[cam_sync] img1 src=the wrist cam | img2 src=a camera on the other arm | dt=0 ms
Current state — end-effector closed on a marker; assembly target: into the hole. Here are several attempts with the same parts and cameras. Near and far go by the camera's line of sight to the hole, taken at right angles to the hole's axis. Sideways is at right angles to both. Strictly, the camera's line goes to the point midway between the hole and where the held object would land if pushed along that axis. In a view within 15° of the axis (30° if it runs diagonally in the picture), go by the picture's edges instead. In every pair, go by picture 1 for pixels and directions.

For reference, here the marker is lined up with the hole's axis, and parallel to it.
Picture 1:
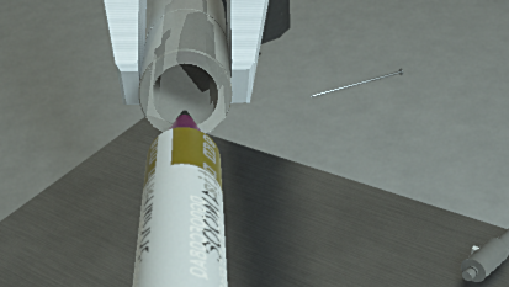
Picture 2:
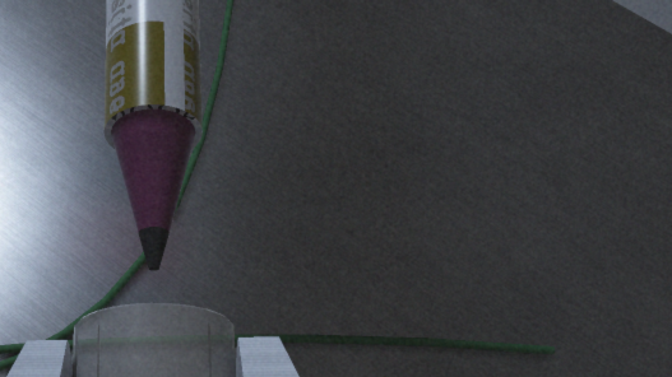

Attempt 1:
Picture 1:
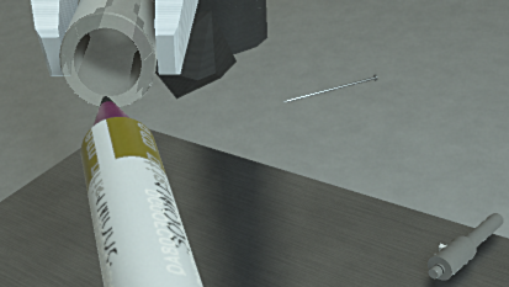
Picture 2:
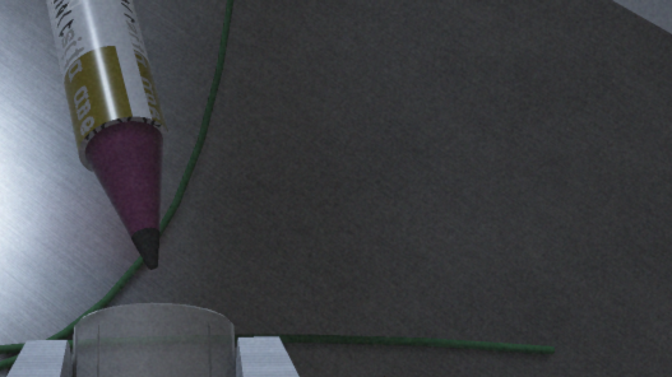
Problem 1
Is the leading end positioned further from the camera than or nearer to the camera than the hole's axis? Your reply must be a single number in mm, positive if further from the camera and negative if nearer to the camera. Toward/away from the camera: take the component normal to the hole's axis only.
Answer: 4.1

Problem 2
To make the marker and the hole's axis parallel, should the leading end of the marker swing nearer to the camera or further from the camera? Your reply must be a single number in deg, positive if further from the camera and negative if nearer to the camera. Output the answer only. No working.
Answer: 0.8
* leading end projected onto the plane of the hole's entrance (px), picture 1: (110, 80)

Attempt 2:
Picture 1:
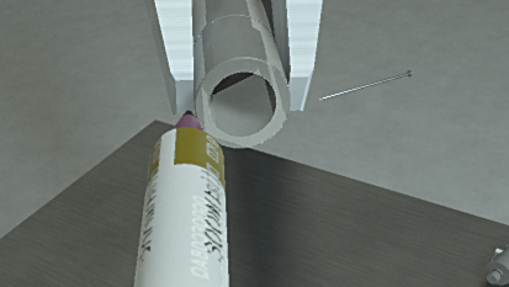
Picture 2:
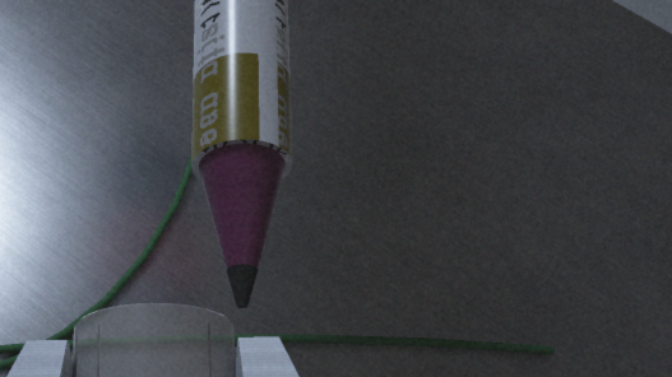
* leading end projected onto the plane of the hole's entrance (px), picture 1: (188, 107)

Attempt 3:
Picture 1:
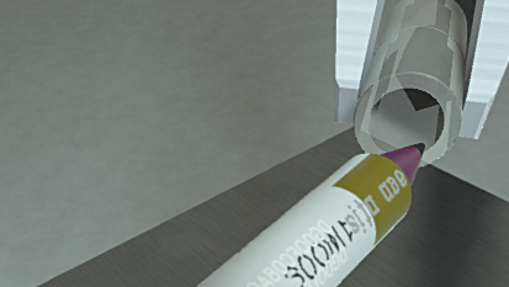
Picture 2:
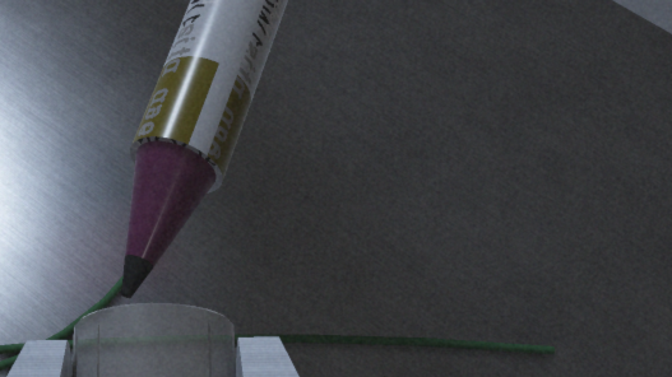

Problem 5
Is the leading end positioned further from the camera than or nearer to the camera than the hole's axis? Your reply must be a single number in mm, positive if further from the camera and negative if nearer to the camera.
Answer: 2.2
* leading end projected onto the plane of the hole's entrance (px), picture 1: (423, 134)

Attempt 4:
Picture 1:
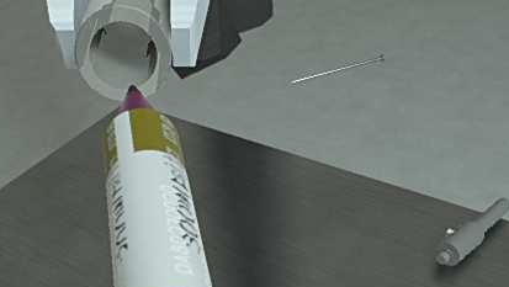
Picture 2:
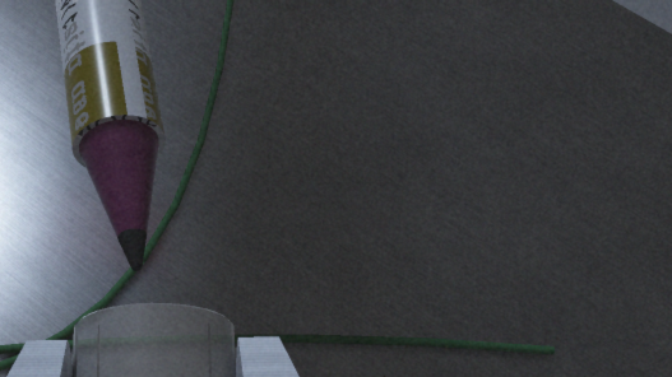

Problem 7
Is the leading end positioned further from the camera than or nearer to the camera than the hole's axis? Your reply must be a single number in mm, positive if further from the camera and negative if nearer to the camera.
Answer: 2.5

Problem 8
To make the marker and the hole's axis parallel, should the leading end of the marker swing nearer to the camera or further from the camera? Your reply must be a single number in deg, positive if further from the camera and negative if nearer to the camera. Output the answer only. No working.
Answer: 2.7
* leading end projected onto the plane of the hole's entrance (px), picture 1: (135, 69)

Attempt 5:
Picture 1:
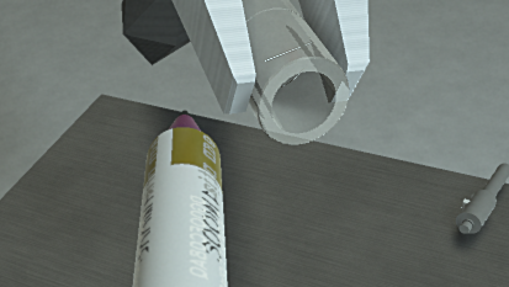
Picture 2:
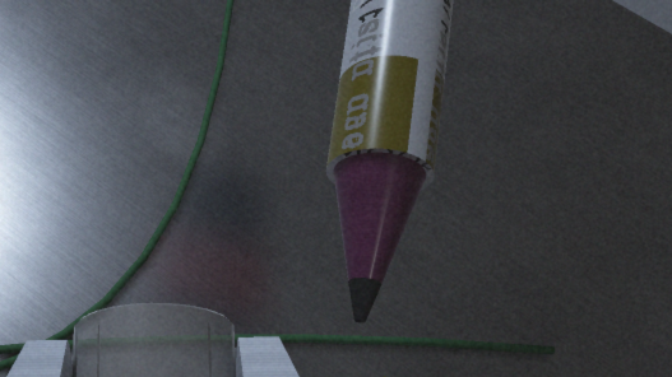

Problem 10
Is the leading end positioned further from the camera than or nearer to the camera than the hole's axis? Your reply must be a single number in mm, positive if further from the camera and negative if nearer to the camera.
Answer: -14.5

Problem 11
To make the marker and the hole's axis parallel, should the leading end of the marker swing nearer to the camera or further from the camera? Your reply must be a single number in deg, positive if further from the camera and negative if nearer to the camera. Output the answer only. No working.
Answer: -8.5
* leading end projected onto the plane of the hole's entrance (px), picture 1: (184, 112)
